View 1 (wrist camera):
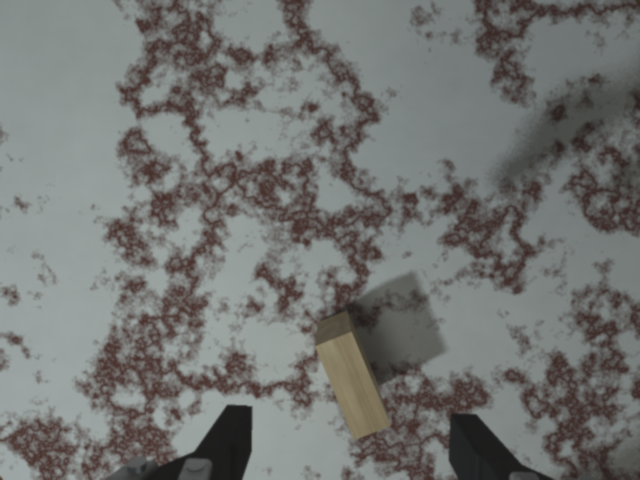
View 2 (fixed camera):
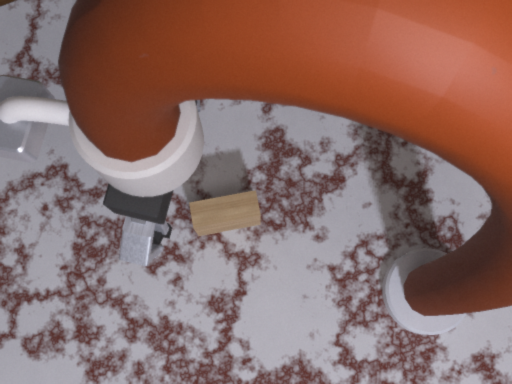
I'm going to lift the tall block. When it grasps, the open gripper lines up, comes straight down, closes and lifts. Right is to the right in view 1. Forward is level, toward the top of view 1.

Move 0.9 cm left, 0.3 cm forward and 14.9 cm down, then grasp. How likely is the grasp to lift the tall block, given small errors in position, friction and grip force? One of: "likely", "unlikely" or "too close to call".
unlikely

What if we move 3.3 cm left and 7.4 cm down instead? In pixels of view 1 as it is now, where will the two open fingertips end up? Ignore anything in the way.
[219, 354] and [344, 358]

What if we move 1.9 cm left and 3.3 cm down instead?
[224, 387] and [381, 393]
